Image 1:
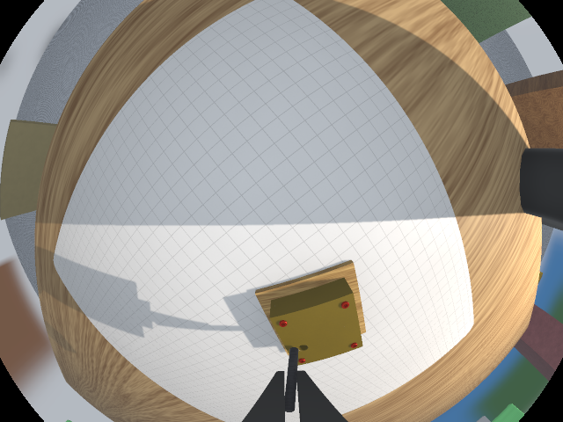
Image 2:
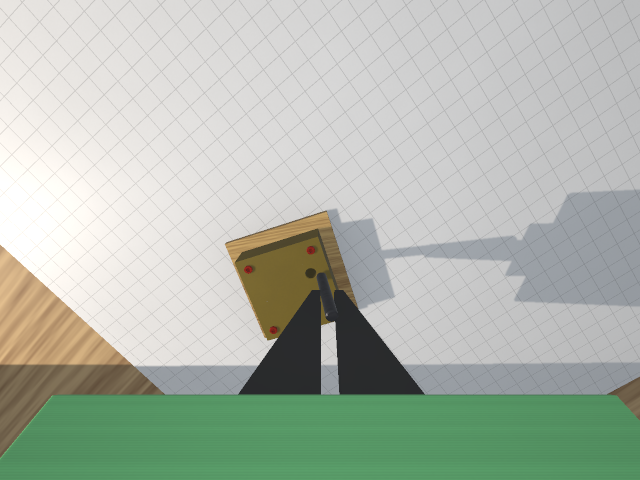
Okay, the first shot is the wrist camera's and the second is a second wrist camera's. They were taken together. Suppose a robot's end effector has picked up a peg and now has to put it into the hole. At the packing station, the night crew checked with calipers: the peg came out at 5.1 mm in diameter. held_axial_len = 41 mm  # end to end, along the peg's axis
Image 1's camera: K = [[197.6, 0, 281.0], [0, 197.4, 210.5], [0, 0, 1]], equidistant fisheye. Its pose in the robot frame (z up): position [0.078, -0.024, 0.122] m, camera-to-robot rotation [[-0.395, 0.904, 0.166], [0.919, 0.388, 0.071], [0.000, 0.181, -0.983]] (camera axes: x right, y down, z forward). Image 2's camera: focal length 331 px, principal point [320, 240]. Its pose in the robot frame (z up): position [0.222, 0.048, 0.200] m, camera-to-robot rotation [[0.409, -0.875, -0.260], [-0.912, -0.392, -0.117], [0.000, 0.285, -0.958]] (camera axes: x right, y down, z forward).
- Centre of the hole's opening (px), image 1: [302, 348]
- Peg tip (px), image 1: [294, 349]
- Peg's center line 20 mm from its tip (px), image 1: [291, 376]
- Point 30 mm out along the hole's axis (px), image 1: [307, 390]
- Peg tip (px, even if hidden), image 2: [321, 276]
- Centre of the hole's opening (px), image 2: [311, 273]
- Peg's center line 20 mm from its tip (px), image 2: [325, 293]
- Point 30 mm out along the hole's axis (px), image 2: [309, 300]
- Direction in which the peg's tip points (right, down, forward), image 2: [-0.10, -0.28, 0.96]
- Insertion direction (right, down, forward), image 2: [0.00, -0.29, 0.96]
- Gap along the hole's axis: 1.4 mm
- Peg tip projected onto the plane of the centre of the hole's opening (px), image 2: [321, 275]
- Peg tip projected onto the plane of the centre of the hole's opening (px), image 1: [293, 347]
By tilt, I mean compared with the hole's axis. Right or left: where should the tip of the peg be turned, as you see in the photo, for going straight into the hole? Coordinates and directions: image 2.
right
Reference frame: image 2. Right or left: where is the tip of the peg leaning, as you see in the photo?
left
